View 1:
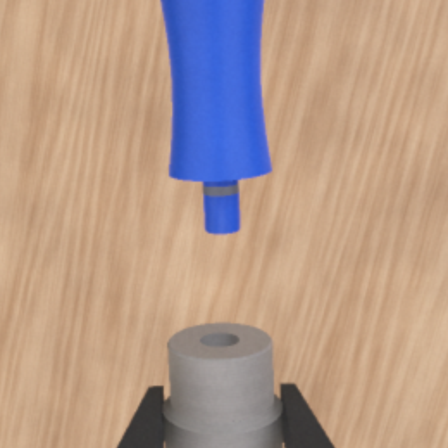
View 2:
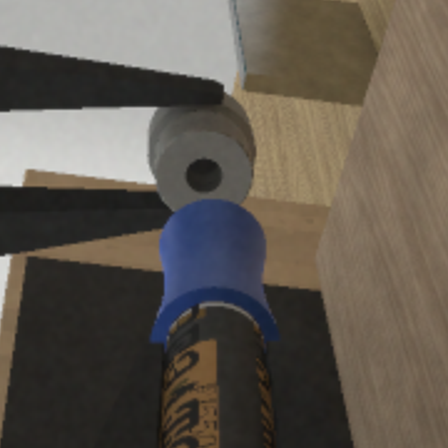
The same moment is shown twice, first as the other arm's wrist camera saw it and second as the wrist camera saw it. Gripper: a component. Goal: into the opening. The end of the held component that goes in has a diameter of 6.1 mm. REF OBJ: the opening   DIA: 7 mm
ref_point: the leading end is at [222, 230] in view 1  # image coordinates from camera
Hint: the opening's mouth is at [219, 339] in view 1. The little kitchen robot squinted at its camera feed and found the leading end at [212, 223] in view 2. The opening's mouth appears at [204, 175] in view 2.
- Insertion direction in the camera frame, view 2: [0.03, -0.32, 0.95]
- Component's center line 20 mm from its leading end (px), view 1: [217, 110]

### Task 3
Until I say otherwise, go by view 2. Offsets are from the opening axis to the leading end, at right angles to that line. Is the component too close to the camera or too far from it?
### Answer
Too far

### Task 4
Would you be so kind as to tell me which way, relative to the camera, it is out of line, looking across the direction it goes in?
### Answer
Away from the camera
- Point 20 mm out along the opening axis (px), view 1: [215, 227]
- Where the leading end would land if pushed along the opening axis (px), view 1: [226, 338]
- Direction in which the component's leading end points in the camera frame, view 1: [0.06, 0.97, 0.25]

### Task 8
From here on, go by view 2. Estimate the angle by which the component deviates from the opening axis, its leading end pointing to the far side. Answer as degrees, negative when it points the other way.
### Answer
+0.7

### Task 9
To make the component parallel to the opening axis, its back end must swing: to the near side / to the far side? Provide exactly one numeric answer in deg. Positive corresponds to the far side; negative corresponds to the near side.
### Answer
+0.7

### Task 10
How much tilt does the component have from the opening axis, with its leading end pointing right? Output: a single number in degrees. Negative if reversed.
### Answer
+1.9
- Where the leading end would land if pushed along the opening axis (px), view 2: [207, 181]
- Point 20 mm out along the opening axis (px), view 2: [208, 219]
